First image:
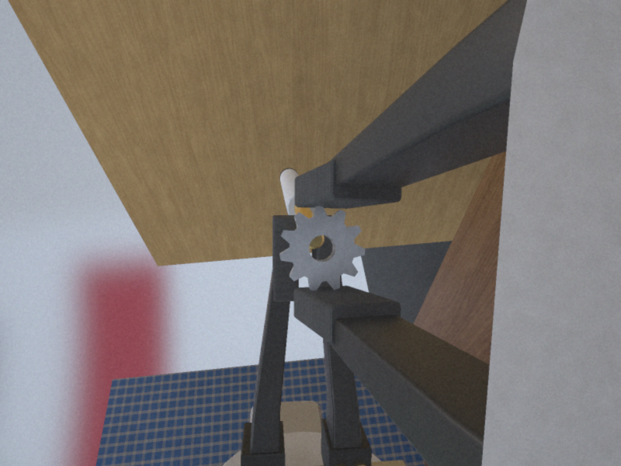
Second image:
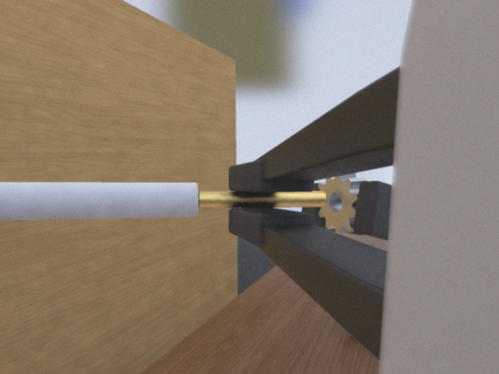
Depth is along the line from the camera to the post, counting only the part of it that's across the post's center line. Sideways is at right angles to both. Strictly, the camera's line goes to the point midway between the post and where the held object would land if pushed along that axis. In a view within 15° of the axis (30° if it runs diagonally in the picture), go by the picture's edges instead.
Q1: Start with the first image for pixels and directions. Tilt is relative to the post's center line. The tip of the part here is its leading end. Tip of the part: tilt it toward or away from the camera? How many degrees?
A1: Toward, 15°
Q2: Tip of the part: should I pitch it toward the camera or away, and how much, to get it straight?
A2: Toward, 15°
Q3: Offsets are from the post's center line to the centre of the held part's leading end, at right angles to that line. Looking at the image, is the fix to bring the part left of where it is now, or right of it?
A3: The fix is to bring it left.
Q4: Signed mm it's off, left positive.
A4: -0.8 mm
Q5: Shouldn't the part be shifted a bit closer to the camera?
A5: Yes
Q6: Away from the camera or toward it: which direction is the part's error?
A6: Away from the camera.
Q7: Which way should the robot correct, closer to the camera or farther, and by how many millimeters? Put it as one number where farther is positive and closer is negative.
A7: -1.9 mm
